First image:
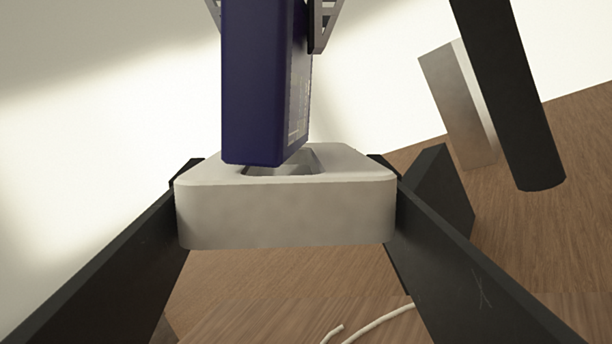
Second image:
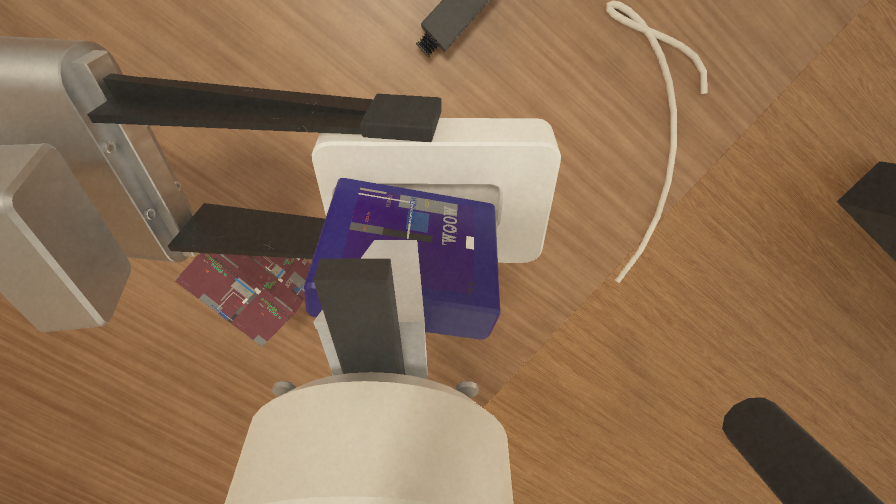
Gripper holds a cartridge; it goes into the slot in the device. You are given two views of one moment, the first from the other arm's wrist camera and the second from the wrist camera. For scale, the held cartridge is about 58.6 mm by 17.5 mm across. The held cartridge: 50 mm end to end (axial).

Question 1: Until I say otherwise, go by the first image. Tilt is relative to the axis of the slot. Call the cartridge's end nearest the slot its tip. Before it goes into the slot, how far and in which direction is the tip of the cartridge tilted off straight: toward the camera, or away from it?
2° away from the camera
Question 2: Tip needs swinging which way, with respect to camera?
Toward the camera.
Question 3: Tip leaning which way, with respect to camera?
Away from the camera.
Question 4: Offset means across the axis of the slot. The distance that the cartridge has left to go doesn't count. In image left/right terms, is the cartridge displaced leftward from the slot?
Yes
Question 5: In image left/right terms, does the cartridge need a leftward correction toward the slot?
No
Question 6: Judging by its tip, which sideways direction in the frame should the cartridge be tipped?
Right
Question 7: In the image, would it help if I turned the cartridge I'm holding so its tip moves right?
Yes
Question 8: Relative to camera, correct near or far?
Far
